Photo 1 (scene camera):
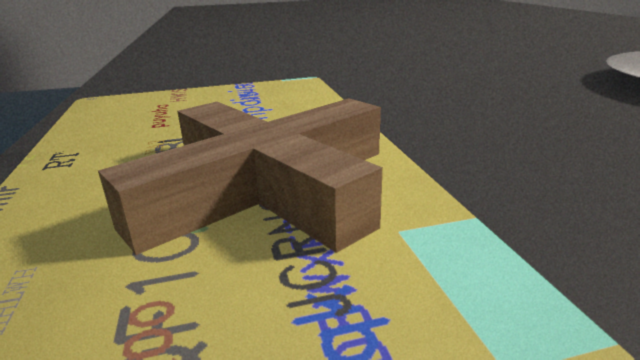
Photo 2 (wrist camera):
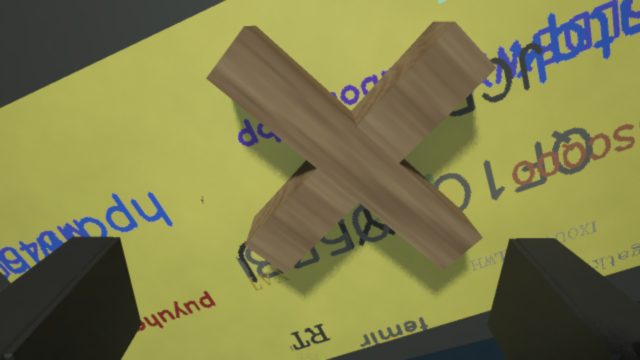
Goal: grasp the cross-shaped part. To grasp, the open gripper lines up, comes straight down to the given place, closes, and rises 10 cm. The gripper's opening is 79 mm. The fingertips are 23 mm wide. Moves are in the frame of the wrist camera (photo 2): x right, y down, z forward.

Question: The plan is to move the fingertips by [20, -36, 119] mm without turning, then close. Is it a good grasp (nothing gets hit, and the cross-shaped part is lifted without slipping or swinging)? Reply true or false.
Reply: true

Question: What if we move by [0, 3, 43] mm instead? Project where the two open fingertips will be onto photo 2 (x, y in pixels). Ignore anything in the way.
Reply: [199, 254] and [434, 255]

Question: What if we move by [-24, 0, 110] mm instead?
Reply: [195, 222] and [346, 223]

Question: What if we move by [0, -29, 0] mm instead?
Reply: [131, 149] and [497, 152]

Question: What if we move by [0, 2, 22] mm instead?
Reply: [173, 267] and [457, 268]

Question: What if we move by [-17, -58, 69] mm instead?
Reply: [179, 91] and [372, 93]
